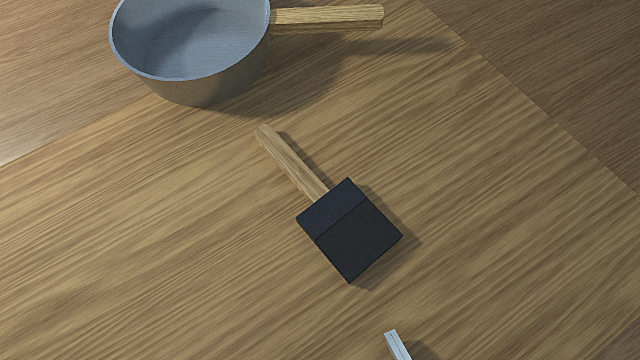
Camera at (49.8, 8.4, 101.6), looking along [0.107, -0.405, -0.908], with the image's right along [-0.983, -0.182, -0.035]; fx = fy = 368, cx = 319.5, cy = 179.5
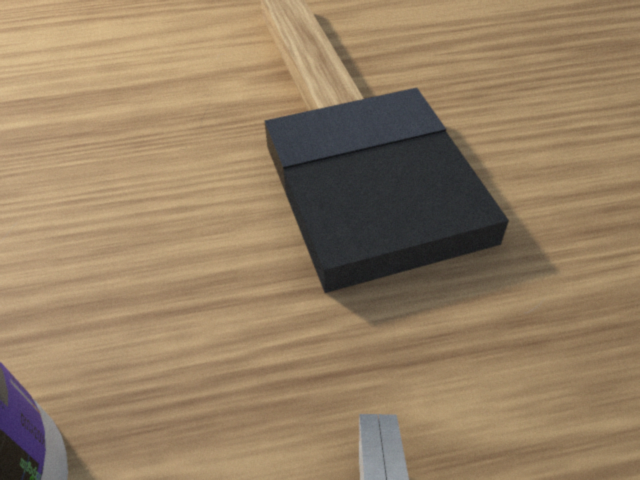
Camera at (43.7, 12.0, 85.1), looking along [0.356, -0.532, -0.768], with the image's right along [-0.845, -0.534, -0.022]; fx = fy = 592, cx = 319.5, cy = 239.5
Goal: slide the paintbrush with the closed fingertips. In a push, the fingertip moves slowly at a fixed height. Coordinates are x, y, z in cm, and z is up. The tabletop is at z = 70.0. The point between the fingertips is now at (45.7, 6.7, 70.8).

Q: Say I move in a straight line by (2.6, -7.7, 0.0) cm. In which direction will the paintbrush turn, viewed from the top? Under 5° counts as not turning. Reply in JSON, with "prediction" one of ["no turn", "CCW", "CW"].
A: {"prediction": "CCW"}
